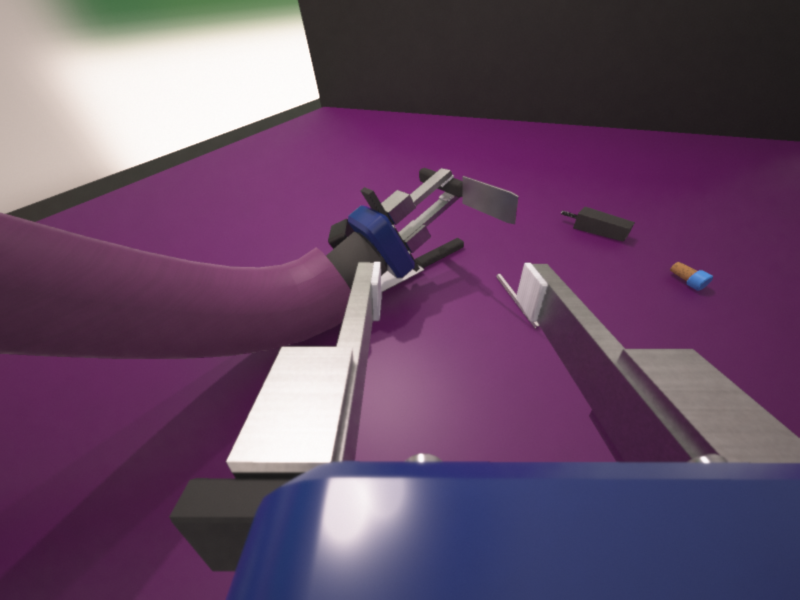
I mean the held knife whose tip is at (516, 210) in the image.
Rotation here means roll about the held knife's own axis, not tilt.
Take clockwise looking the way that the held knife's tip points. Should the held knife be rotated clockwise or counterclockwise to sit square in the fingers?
clockwise
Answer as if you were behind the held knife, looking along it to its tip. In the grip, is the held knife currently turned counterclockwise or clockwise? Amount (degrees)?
counterclockwise, 20 degrees
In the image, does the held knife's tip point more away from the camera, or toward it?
toward
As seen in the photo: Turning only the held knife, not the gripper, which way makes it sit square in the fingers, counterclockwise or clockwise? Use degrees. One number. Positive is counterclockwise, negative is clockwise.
+20
